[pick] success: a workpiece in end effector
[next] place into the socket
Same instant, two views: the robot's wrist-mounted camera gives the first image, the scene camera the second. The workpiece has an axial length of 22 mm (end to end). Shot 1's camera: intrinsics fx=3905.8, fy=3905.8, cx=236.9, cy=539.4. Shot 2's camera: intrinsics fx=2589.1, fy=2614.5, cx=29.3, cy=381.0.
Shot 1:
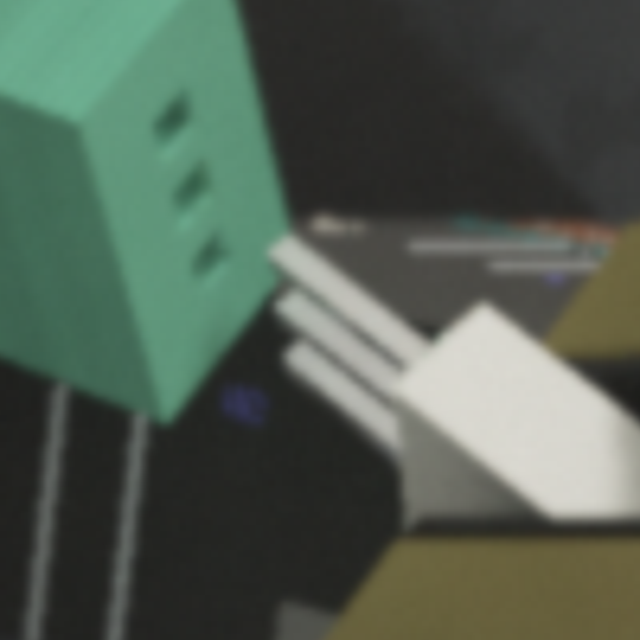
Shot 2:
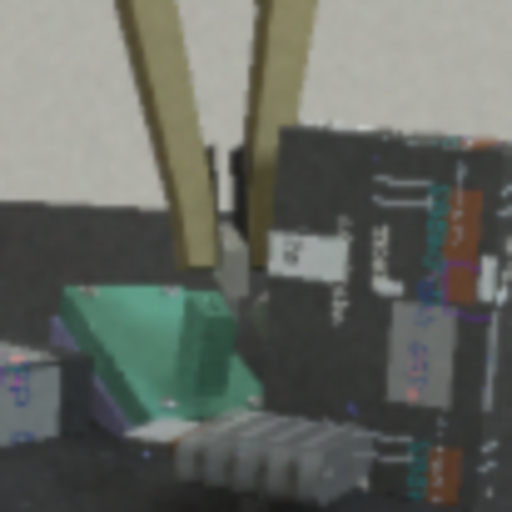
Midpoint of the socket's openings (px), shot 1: x=193, y=194
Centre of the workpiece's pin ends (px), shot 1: x=286, y=304
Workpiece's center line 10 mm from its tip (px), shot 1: x=487, y=464
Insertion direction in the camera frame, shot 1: [-0.82, -0.35, 0.45]
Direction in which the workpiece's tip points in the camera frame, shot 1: [-0.70, -0.59, 0.40]
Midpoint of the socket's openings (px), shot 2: x=212, y=303
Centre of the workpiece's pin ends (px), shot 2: x=231, y=312
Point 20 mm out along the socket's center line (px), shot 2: x=222, y=227
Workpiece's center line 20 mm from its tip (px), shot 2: x=230, y=244
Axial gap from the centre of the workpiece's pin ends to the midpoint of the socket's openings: 0.9 mm
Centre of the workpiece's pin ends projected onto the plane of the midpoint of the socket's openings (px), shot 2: x=231, y=315
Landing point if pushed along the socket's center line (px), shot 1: x=267, y=297
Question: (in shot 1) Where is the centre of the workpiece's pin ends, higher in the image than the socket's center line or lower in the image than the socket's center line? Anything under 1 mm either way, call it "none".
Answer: Lower
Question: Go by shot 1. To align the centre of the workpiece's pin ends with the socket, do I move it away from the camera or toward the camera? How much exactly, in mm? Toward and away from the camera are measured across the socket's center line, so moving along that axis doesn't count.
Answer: Toward, 7.8 mm
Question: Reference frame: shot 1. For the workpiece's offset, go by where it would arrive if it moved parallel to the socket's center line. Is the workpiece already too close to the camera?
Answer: No
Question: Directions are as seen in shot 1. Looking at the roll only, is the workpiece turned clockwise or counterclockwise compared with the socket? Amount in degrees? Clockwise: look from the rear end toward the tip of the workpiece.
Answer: Counterclockwise, 4°
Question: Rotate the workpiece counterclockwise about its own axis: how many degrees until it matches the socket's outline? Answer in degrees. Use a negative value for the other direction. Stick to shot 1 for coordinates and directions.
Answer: -4
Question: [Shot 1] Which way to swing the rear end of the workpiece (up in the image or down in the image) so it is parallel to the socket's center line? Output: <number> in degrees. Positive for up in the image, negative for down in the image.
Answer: +16
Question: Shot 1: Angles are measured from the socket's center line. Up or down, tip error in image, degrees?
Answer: Up 16°
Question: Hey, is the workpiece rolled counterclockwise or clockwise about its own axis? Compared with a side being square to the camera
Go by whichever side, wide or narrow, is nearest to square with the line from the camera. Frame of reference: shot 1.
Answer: Clockwise
